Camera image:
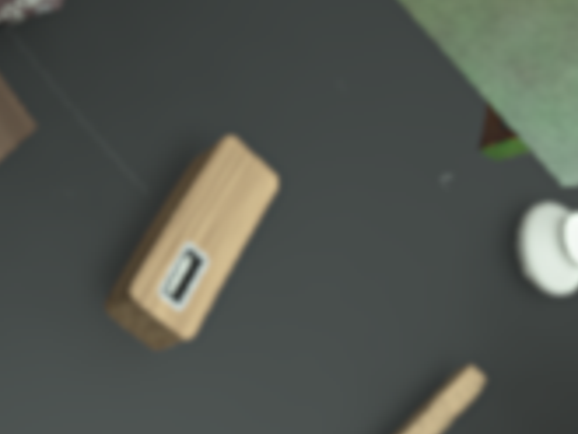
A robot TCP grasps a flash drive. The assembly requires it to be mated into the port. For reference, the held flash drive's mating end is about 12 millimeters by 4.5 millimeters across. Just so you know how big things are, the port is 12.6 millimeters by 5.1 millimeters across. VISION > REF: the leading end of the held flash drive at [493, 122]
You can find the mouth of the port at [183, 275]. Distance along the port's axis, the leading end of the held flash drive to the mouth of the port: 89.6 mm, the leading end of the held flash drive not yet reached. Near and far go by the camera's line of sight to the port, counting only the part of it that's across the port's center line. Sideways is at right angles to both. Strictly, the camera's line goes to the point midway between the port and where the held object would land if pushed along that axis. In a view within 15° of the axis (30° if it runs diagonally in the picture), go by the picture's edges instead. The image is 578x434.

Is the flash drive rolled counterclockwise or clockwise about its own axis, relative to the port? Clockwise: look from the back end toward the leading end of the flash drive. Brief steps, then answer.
Across its leading end, its midline runs from [487, 156] to [500, 90]
Matched to the port, that would run from [477, 149] to [509, 97]
So it's rolled about 21° counterclockwise
Answer: Counterclockwise
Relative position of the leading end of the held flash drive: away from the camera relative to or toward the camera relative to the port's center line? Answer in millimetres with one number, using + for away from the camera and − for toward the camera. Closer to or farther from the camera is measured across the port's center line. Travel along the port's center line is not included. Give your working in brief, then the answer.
Leading end at [493, 122], port at [183, 275]
Gap along the axis ≈ 89.6 mm
Pushed straight in, it lands at [212, 257]
Its miss has a component of 34.2 px away from the camera
Scale that way ≈ 3.82 px/mm
Offset = 34.2 / 3.82 = 9.0 mm
Answer: +9.0
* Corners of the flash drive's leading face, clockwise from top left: [490, 84], [510, 95], [497, 161], [476, 151]
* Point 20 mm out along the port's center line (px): [228, 252]
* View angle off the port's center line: 31°
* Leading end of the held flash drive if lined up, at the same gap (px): [460, 141]
